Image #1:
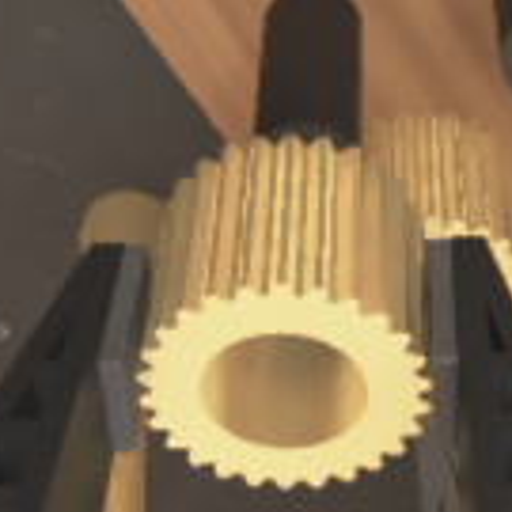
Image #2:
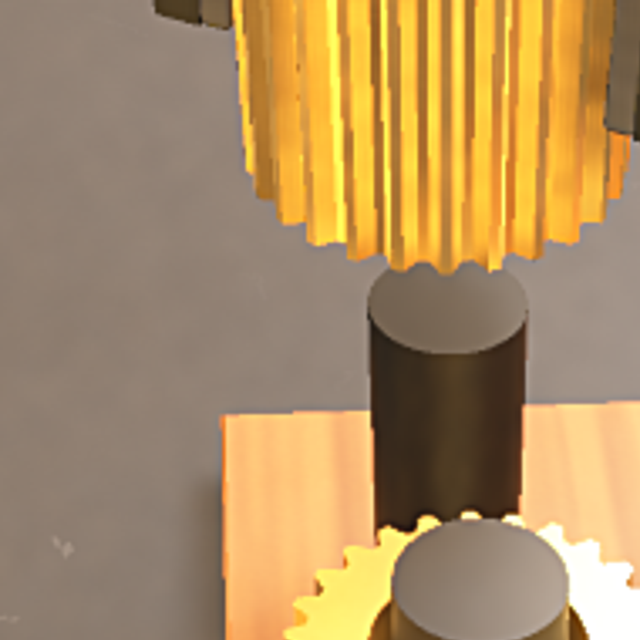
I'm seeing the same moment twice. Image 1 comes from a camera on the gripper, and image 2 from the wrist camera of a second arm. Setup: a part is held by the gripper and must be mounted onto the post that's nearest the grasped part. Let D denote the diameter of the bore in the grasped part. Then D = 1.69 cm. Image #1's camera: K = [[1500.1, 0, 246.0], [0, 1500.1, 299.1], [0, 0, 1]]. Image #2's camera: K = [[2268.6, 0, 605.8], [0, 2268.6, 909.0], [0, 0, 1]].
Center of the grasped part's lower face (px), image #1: [292, 240]
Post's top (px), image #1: [305, 168]
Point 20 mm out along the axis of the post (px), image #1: [299, 283]
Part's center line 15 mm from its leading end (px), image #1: [286, 335]
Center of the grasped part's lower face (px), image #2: [437, 154]
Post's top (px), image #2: [448, 302]
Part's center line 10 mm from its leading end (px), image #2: [437, 36]
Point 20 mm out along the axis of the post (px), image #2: [448, 82]
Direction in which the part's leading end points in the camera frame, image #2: [-0.06, 0.61, 0.79]
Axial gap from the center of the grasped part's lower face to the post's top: 13.3 mm
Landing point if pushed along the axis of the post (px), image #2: [438, 296]
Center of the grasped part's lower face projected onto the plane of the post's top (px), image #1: [296, 165]
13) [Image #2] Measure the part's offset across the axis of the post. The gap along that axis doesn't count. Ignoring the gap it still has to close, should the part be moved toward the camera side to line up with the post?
Yes
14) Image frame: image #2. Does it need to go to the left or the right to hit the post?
right
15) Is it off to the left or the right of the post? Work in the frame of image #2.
left
